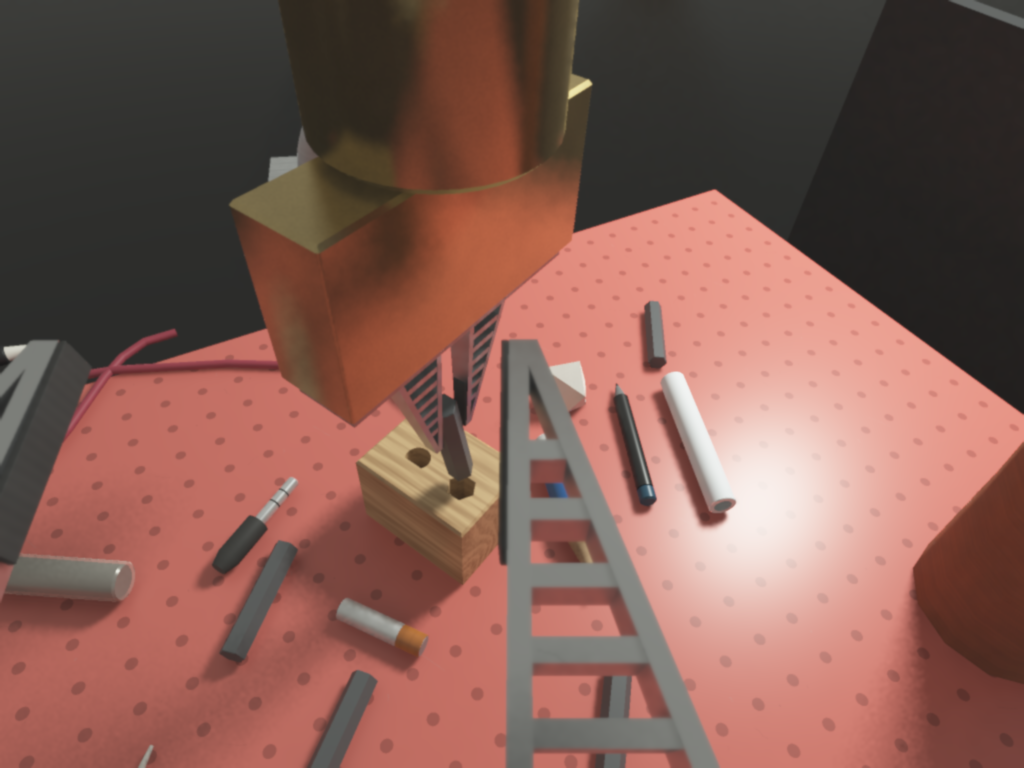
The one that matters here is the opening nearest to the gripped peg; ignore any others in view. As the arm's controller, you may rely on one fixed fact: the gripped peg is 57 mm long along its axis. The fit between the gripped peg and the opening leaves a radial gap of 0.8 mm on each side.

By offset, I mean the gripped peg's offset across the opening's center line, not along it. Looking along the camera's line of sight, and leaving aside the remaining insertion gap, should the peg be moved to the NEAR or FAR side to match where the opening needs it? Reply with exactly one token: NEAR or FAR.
NEAR

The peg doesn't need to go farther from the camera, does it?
No, it doesn't.

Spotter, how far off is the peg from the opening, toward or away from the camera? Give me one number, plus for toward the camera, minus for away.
-4.0 mm

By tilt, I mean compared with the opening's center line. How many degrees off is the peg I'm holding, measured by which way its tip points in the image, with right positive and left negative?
7.1°

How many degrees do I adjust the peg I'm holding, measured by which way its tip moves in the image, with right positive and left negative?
-7.1°

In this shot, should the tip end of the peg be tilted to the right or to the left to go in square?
It should be tilted to the left.

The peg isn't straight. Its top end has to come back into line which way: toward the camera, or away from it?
away

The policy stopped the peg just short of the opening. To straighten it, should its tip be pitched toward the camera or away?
Its tip should be pitched toward the camera.
